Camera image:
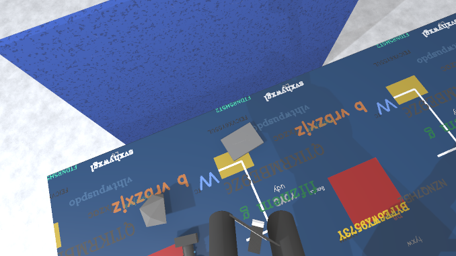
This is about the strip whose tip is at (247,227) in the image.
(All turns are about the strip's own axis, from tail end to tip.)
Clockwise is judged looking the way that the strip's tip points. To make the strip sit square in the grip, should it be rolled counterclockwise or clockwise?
Counterclockwise
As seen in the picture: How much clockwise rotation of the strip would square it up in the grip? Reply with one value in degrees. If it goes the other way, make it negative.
-31
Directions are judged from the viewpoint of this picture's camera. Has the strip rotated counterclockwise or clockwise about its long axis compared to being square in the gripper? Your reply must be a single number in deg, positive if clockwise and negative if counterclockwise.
+31
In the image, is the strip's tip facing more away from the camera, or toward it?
Away
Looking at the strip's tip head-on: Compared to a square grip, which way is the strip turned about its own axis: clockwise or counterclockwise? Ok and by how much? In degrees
Counterclockwise, 31°
